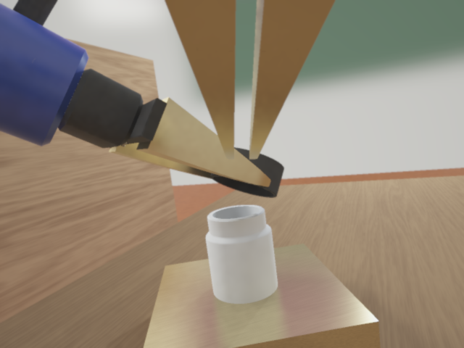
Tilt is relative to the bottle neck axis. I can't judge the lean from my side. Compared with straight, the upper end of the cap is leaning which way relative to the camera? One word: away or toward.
away
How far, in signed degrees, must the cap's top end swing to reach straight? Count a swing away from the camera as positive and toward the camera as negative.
-19.7°
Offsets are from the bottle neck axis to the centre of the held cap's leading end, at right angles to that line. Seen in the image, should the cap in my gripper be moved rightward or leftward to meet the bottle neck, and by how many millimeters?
Leftward, 8.1 mm
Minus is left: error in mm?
8.1 mm
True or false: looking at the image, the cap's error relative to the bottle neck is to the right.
True
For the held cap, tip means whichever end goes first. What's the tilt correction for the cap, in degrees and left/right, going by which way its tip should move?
23.7° right
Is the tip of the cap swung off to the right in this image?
No.
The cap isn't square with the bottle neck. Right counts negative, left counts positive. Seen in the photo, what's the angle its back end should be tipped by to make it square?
23.7°
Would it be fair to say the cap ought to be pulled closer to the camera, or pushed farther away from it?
pushed
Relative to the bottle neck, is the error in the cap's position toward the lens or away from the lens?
Toward the lens
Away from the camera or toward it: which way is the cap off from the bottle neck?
toward
